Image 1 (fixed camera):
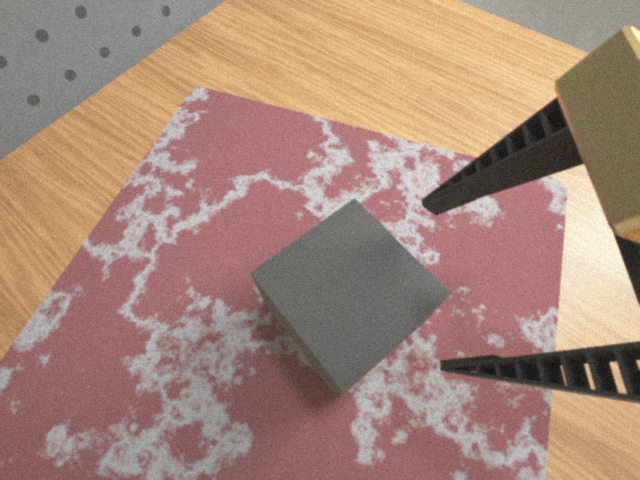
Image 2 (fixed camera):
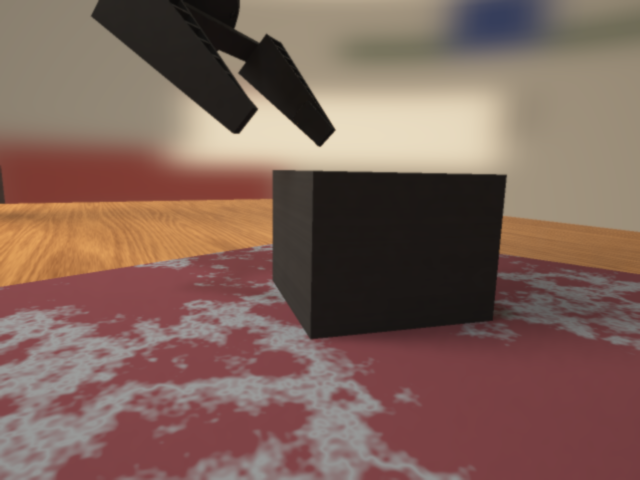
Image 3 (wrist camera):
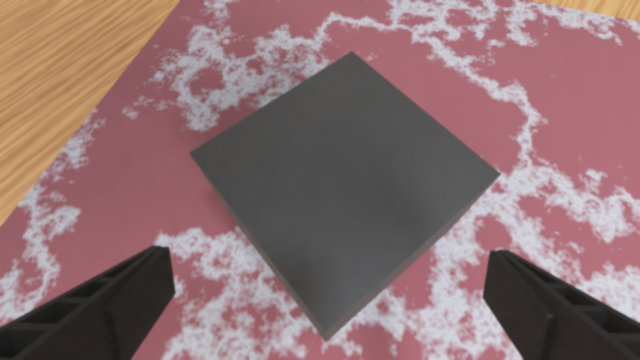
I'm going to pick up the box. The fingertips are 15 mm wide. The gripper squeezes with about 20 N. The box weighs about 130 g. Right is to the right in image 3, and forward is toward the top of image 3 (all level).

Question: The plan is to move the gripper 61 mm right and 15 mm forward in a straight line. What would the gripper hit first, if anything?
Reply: Nothing
